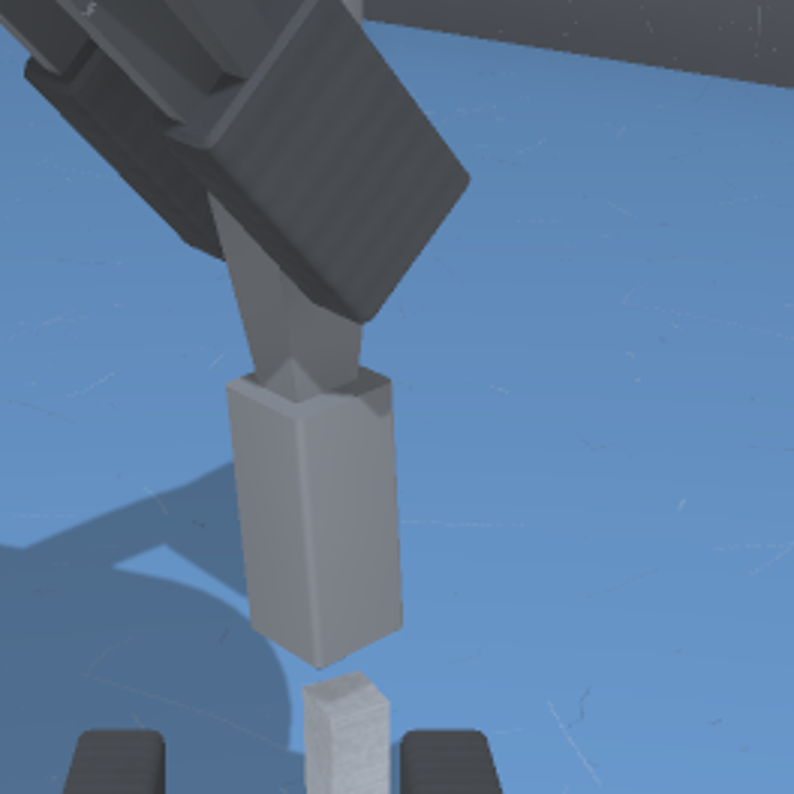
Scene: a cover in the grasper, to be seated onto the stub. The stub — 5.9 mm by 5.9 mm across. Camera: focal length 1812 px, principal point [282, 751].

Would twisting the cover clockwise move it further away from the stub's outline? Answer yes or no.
No
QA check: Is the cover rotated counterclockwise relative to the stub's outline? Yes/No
Yes
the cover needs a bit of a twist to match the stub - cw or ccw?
cw
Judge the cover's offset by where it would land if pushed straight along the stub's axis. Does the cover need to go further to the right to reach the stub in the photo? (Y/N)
Y
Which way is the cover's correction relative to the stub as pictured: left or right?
Right
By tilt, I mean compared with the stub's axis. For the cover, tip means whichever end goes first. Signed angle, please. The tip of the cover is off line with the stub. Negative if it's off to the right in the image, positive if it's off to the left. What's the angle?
-3°
